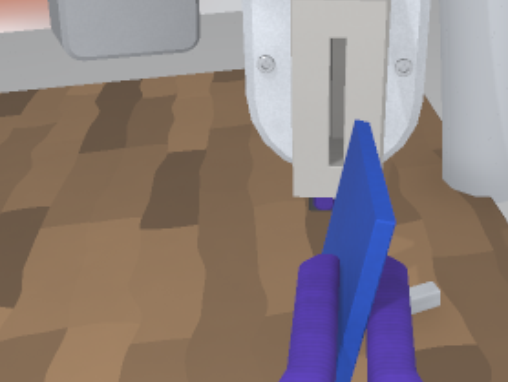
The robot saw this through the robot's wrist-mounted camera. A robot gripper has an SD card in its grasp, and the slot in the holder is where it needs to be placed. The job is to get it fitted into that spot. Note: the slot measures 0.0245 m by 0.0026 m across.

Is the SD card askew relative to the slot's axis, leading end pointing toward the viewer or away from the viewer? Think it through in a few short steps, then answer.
Leading end at (342, 196)
30 mm back along its center line: (357, 311)
If it were straight, that would be at (337, 330)
The difference has a component of 19.0 px toward the viewer
At about 7.31 px/mm, that's 19.0 / 7.31 = 2.6 mm
Its tail end leans asin(2.6 / 30) = 5° that way, so its leading end points away from the viewer
=> away
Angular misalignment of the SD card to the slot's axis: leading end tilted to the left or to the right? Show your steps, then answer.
Leading end at (342, 196)
30 mm back along its center line: (357, 311)
If it were straight, that would be at (337, 330)
The difference has a component of 18.2 px to the right
At about 9.18 px/mm, that's 18.2 / 9.18 = 2.0 mm
Its tail end leans asin(2.0 / 30) = 4° that way, so its leading end points to the left
=> left
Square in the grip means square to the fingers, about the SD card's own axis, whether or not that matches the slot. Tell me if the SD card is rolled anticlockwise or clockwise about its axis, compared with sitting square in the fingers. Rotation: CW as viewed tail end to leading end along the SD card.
clockwise
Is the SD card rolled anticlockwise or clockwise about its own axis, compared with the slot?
clockwise
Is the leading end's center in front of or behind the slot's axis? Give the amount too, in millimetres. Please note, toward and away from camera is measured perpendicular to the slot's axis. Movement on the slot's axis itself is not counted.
behind, 2.9 mm
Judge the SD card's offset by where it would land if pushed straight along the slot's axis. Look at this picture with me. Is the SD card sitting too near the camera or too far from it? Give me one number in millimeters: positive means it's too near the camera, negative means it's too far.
-2.9 mm
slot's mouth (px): (337, 105)
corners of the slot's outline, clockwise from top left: (330, 38), (345, 39), (343, 166), (328, 166)
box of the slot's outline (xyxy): [328, 38, 345, 166]
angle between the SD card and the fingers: 9°
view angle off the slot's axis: 22°
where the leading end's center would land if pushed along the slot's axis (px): (346, 120)
